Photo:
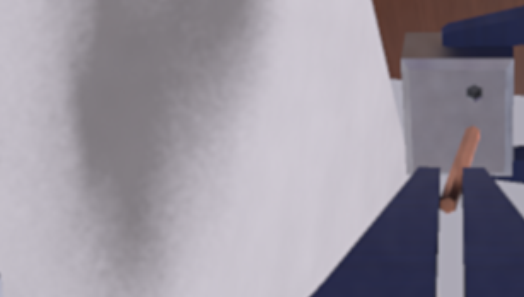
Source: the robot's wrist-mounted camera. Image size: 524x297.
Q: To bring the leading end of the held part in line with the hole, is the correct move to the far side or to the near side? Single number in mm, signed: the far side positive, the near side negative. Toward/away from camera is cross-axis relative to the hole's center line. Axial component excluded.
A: 4
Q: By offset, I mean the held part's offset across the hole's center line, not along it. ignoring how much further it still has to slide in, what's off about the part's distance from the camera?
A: it's too close
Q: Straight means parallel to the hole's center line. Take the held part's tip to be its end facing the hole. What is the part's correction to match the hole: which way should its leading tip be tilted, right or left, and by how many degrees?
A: Left, 6 degrees
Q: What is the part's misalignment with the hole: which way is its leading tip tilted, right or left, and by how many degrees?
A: Right, 6 degrees
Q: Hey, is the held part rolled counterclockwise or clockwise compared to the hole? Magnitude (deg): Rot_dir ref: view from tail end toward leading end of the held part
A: Unclear from this view: probably between 17° clockwise and 15° counterclockwise. A closer look or another angle would help.
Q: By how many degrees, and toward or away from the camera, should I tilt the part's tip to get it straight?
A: 10 degrees, toward the camera.
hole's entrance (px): (474, 93)
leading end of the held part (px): (472, 132)
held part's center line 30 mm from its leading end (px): (451, 193)
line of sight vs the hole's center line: 27°
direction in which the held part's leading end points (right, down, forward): [0.15, -0.31, 0.94]
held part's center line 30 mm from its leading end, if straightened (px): (470, 223)
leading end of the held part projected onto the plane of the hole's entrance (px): (474, 74)
